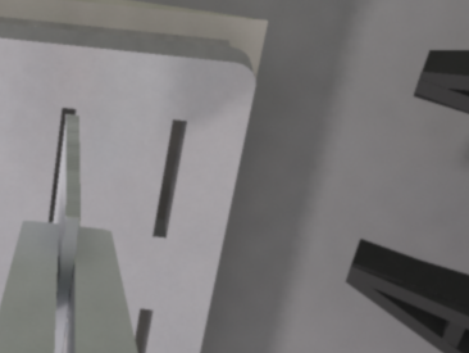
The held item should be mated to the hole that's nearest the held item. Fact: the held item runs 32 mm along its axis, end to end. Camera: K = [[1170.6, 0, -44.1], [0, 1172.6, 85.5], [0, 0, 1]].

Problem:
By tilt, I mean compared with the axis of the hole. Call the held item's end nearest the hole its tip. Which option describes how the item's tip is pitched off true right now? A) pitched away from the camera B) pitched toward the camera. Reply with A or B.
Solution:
A
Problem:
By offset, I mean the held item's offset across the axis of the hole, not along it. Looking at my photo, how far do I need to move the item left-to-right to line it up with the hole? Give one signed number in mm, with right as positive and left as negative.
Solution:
-0.6 mm
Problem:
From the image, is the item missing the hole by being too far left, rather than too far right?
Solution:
No
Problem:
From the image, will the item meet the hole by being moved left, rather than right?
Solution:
Yes
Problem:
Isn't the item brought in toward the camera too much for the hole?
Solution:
Yes
